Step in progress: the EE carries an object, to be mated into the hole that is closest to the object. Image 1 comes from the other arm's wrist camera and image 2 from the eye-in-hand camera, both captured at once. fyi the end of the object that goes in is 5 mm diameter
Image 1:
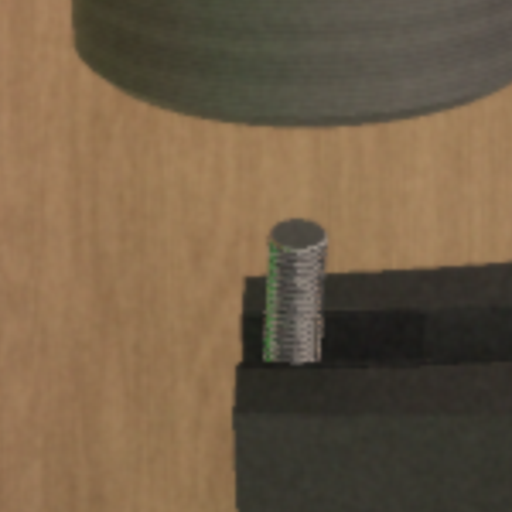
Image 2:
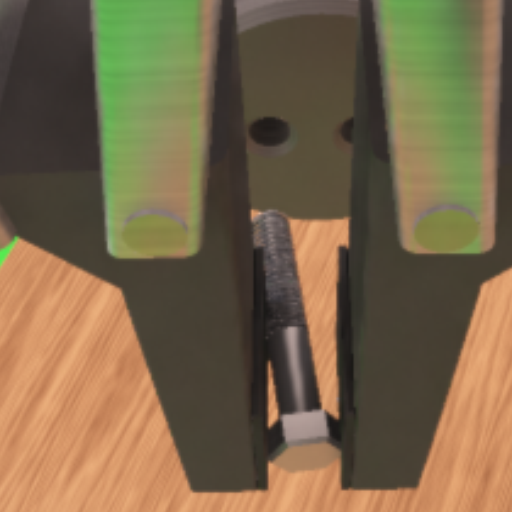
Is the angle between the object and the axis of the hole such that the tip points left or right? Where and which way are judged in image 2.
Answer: left
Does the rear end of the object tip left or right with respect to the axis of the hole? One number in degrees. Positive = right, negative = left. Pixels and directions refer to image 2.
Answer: 8
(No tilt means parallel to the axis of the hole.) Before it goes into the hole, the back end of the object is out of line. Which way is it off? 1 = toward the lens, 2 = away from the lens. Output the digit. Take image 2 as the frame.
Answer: 2
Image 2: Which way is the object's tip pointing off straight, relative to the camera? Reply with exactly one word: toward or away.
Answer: toward
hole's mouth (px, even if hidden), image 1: [294, 71]
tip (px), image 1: [298, 233]
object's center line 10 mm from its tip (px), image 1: [293, 326]
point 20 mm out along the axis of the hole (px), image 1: [298, 289]
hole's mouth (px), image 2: [269, 137]
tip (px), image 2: [269, 222]
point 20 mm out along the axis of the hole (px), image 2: [268, 257]
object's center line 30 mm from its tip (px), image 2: [305, 446]
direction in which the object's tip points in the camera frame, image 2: [-0.14, -0.86, 0.48]
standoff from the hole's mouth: 15 mm
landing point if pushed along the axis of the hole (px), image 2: [270, 137]
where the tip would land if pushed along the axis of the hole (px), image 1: [295, 70]
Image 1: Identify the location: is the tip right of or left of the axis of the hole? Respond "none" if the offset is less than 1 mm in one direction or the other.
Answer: none
